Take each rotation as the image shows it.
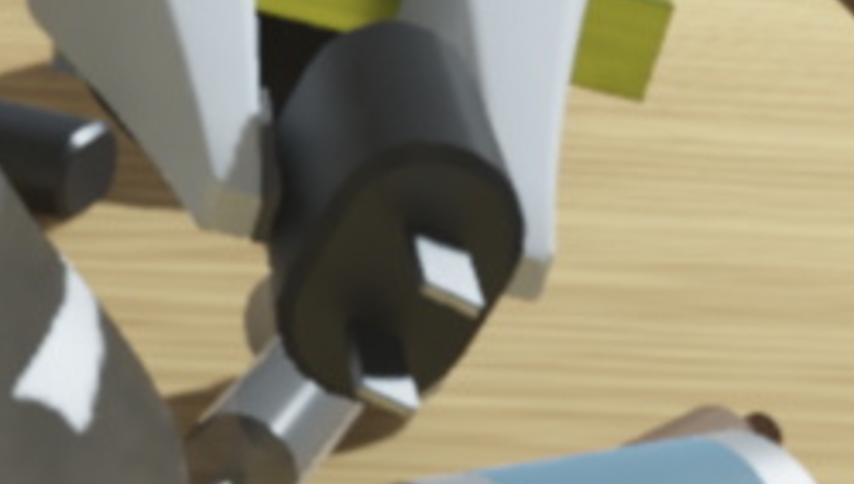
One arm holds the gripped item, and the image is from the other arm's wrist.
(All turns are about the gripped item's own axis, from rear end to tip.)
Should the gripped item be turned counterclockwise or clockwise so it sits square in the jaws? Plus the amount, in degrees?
Counterclockwise, 14°

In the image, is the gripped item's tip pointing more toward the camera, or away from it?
Toward

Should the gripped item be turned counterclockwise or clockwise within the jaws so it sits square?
Counterclockwise
